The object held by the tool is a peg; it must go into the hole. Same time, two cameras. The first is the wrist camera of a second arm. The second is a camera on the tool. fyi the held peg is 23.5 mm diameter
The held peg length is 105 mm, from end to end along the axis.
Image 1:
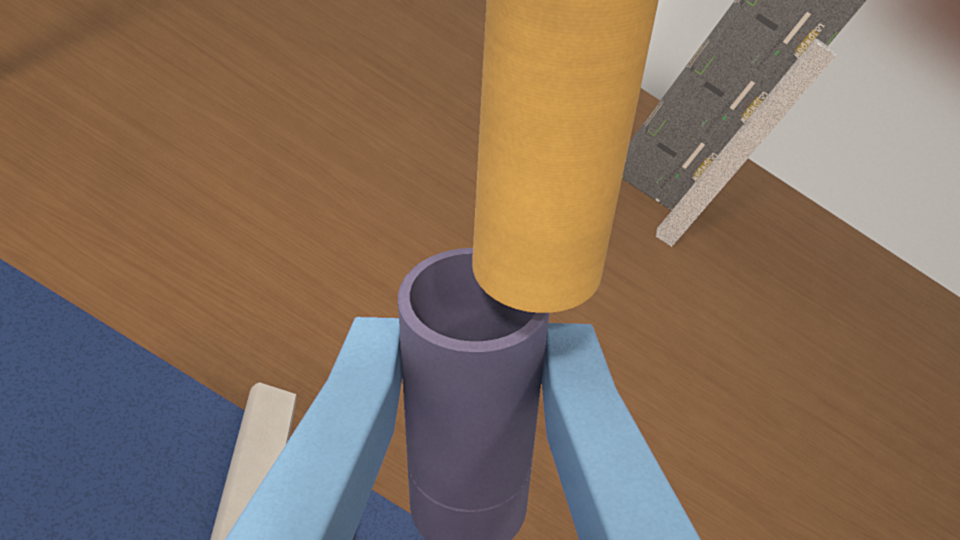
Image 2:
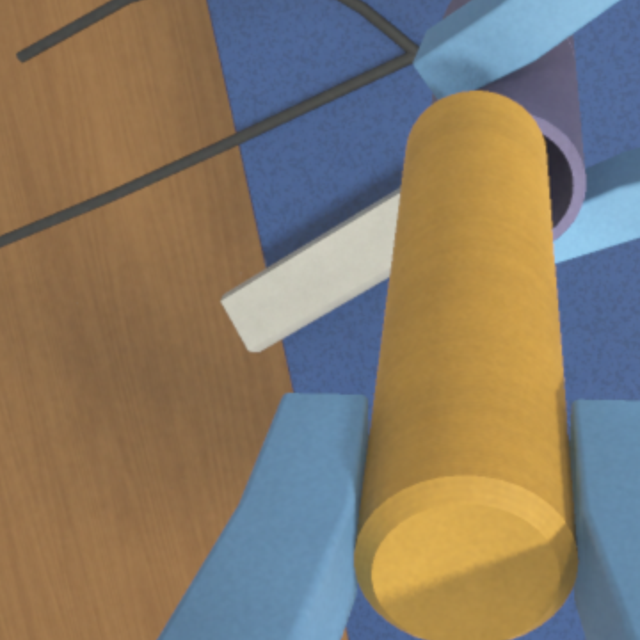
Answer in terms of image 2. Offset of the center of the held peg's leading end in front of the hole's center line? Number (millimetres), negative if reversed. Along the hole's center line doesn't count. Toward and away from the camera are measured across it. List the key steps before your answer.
Image 2: leading end at (476, 151), hole at (503, 186)
Image 1: leading end at (535, 274), hole at (474, 294)
Let g be the gap along the axis, d the offset away from image 2's camera, and s the offset to the right in image 2
s ≈ -5.0 mm
In image 2 it looks -5.8 mm out along the axis: 0.47 g + 0.88 d + 0.02 s = -5.8
In image 1 it looks 4.0 mm out along the axis: 0.74 g + 0.38 d - 0.56 s = 4.0
Solving: g = 6.8 mm, d = -10.1 mm
Answer: +10.1

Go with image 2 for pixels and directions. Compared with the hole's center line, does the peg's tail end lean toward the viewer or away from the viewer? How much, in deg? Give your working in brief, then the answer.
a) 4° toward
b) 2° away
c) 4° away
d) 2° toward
Leading end at (476, 151)
50 mm back along its center line: (472, 303)
If it were straight, that would be at (466, 314)
The difference has a component of 11.0 px toward the viewer
At about 6.09 px/mm, that's 11.0 / 6.09 = 1.8 mm
Its tail end leans asin(1.8 / 50) = 2° that way, so its leading end points away from the viewer
Answer: d

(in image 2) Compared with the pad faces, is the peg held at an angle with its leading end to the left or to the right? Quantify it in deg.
0°

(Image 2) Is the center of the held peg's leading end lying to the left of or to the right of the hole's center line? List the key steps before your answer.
Leading end at (476, 151), hole at (503, 186)
Gap along the axis ≈ 6.9 mm
Pushed straight in, it lands at (477, 133)
Its miss has a component of 28.7 px to the left
Scale that way ≈ 5.74 px/mm
Offset = 28.7 / 5.74 = 5.0 mm
Answer: left

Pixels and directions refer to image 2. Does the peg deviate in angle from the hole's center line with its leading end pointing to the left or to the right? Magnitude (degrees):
left, 1°
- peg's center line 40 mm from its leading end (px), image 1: (561, 77)
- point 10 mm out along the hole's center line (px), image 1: (475, 254)
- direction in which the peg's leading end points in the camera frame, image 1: [-0.04, 0.74, 0.67]
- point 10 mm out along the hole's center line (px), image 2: (503, 214)
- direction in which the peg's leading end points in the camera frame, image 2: [0.00, -0.52, 0.85]
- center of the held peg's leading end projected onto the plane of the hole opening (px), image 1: (533, 301)
